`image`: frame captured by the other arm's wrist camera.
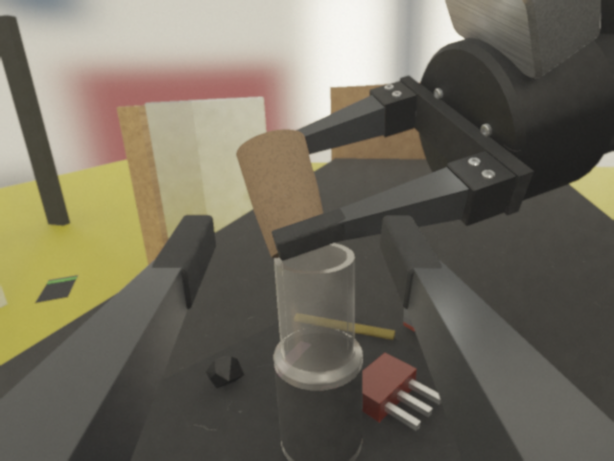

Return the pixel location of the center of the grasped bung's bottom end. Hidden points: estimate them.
x=300, y=249

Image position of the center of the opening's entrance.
x=314, y=256

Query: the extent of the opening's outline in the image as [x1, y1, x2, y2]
[280, 244, 347, 271]

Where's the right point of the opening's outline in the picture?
x=347, y=254

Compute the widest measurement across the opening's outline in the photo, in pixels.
67

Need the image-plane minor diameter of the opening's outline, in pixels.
27

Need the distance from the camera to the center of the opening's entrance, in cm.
16.6 cm

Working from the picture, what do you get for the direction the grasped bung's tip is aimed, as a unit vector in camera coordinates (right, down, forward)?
[0.28, 0.94, -0.18]

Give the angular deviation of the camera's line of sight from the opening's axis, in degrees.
67

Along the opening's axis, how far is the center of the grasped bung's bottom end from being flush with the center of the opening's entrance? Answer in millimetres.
7 mm

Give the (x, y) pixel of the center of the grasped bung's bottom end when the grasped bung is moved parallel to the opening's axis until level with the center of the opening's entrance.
x=301, y=265

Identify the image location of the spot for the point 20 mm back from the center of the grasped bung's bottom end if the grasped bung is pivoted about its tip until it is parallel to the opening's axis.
x=297, y=201

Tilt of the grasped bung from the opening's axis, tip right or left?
Right

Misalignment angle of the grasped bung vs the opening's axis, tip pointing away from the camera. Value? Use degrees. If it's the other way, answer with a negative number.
-30

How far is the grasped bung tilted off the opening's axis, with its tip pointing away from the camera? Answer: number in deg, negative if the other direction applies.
-30

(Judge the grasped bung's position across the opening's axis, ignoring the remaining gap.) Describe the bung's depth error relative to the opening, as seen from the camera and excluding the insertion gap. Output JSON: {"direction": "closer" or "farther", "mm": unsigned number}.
{"direction": "closer", "mm": 8}

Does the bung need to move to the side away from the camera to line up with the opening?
Yes
